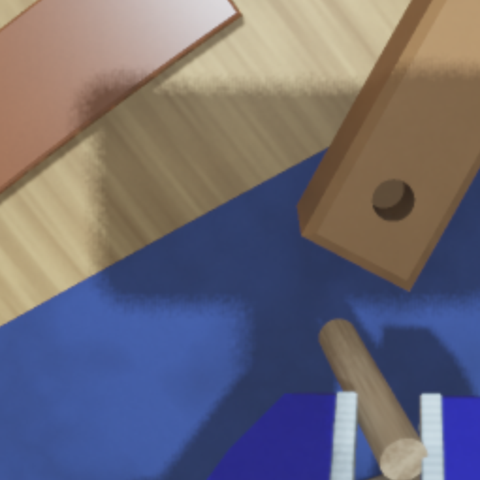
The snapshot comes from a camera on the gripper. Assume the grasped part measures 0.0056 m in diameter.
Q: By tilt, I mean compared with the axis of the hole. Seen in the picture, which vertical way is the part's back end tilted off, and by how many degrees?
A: Down, 5°
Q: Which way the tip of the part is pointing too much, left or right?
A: It points too much to the left.
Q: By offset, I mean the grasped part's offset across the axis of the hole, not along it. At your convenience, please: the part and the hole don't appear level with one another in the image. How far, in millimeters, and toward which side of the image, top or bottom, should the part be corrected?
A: Toward the top, 18 mm
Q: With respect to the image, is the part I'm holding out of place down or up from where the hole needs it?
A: down
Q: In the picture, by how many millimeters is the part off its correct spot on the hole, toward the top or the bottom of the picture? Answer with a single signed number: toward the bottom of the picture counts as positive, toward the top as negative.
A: +18 mm
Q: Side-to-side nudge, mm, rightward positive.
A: 10 mm
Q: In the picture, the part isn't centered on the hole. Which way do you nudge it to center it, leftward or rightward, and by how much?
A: Rightward, 10 mm
